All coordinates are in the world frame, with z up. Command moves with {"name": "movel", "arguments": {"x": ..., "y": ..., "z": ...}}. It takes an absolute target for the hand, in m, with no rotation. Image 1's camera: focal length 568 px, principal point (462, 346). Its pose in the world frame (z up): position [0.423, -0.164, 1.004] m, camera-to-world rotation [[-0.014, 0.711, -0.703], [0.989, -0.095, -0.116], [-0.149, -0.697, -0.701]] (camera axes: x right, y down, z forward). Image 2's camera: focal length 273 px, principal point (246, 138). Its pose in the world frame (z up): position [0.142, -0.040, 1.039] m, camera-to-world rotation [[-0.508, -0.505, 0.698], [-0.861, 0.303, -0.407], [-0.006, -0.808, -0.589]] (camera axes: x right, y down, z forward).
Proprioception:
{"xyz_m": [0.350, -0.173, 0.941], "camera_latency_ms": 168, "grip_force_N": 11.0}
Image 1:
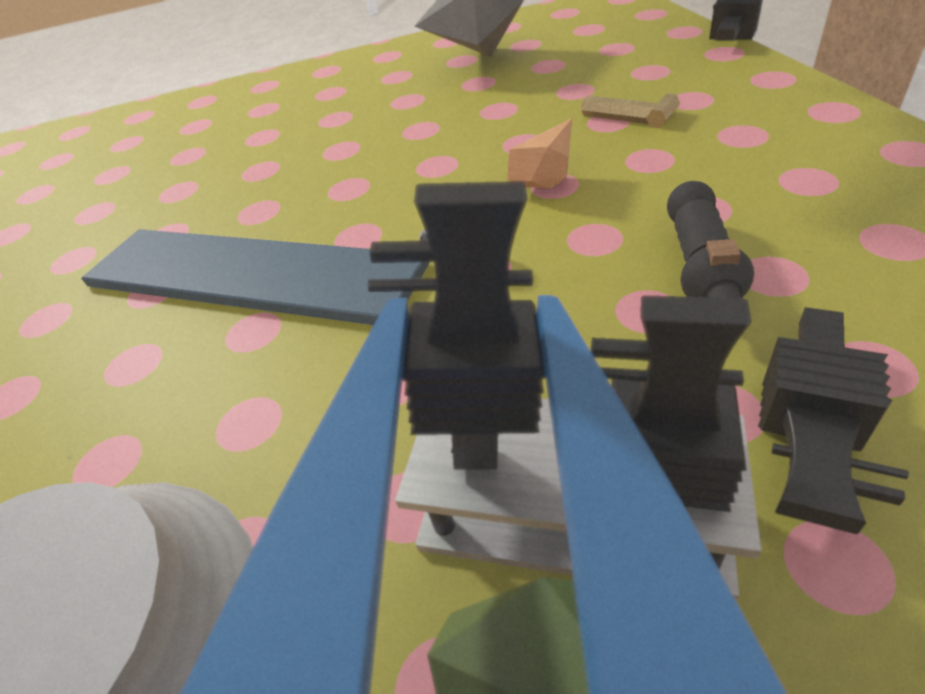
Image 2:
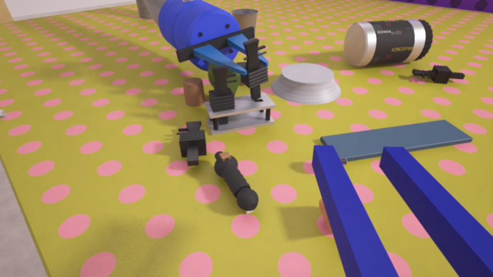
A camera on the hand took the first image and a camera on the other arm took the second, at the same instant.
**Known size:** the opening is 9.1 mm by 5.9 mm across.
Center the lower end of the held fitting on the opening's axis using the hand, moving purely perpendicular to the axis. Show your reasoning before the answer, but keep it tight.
Now at [0.350, -0.173, 0.941]
Move by [-0.005, 0.000, 0.000]
x: 0.350 - 0.005 = 0.345
y: -0.173 + 0.000 = -0.173
z: 0.941 + 0.000 = 0.941
=> {"name": "movel", "arguments": {"x": 0.345, "y": -0.173, "z": 0.941}}
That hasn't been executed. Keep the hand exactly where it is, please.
{"name": "movel", "arguments": {"x": 0.350, "y": -0.173, "z": 0.941}}
